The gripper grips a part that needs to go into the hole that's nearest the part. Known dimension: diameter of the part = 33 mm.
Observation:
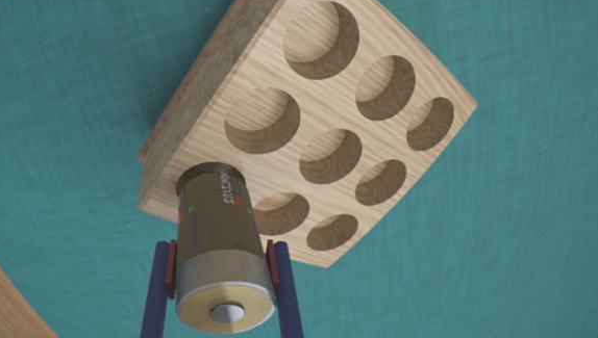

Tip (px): [214, 201]
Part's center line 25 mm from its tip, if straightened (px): [219, 242]
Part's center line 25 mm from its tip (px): [218, 238]

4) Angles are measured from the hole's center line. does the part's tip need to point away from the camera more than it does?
no
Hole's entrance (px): [211, 189]
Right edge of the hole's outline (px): [246, 184]
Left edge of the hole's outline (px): [176, 193]
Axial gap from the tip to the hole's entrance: 7.1 mm
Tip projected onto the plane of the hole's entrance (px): [213, 191]

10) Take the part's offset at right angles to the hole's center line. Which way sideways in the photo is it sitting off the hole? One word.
right

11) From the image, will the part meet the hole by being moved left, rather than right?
Yes
